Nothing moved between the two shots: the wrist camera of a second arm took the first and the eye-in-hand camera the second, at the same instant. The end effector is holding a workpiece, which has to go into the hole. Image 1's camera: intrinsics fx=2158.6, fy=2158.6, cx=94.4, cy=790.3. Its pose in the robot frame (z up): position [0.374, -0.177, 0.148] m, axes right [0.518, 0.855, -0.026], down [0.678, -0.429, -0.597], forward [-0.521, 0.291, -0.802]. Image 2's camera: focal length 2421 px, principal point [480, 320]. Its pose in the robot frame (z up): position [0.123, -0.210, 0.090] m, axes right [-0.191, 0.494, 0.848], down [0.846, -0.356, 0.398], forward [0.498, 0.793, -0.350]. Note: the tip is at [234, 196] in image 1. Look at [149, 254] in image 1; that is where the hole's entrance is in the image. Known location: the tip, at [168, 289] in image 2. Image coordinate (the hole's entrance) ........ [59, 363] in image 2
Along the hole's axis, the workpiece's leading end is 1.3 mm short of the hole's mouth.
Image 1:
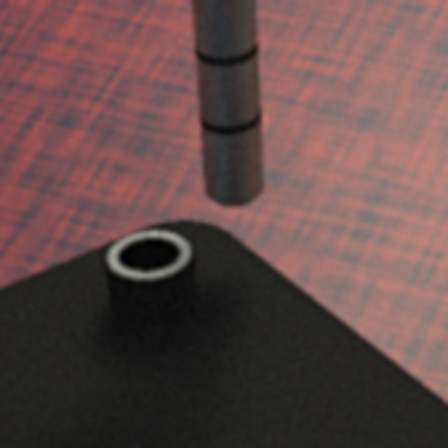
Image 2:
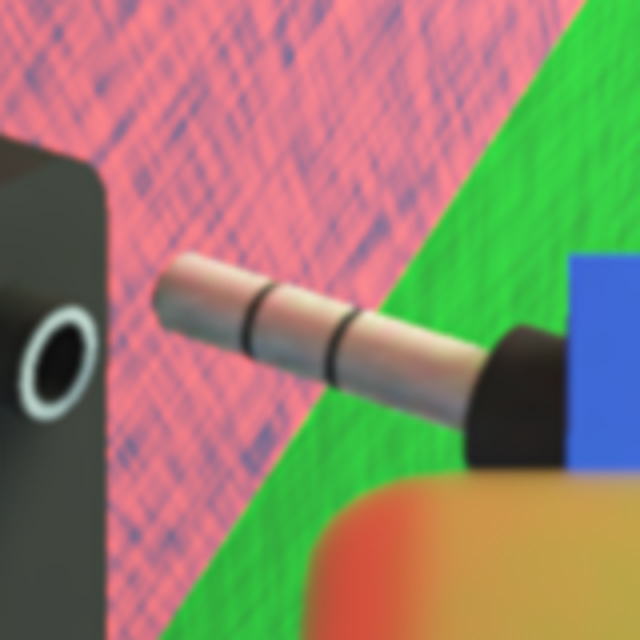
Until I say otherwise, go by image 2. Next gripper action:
Shift the workpiece 8 mm toward the bottom of the picture and 9 mm nearer to the camera. Then push it straight in.

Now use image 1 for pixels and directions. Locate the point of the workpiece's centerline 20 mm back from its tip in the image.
[224, 17]

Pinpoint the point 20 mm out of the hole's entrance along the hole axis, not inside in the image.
[133, 77]

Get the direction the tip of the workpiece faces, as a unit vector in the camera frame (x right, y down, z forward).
[0.10, 0.68, 0.72]

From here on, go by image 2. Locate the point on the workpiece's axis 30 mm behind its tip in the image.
[502, 401]

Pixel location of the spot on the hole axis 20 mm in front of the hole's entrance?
[281, 443]

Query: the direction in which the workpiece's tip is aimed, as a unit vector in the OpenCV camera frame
[-0.87, -0.28, 0.42]

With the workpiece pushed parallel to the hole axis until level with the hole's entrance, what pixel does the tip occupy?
[155, 285]

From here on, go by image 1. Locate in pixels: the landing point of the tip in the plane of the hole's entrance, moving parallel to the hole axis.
[235, 206]

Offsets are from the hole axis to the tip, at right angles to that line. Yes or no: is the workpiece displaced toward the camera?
No

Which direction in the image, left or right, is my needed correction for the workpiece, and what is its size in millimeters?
Left, 9 mm

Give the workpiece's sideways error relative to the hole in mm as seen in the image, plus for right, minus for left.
+9 mm
